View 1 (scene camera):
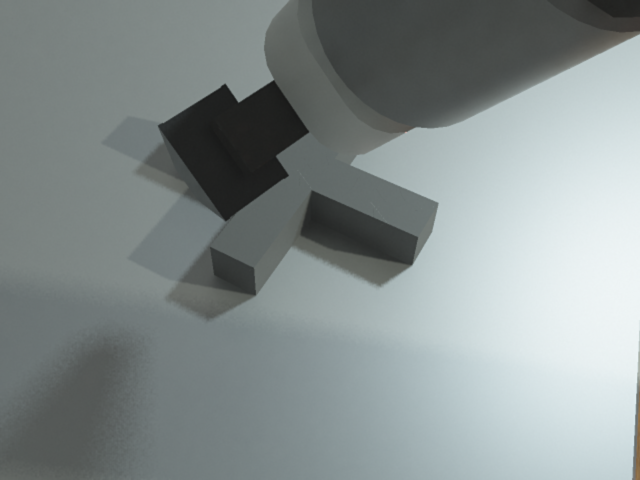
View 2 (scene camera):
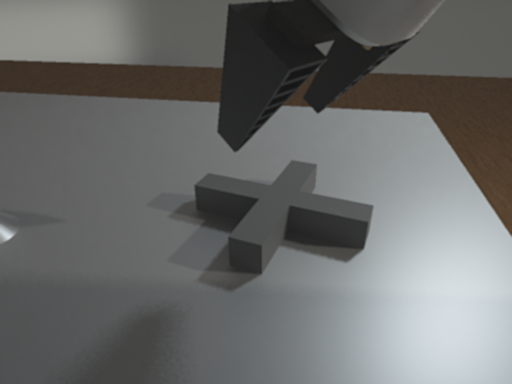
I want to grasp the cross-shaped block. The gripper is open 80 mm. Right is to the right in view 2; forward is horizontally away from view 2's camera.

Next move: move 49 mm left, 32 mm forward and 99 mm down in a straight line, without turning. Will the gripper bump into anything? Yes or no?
Yes
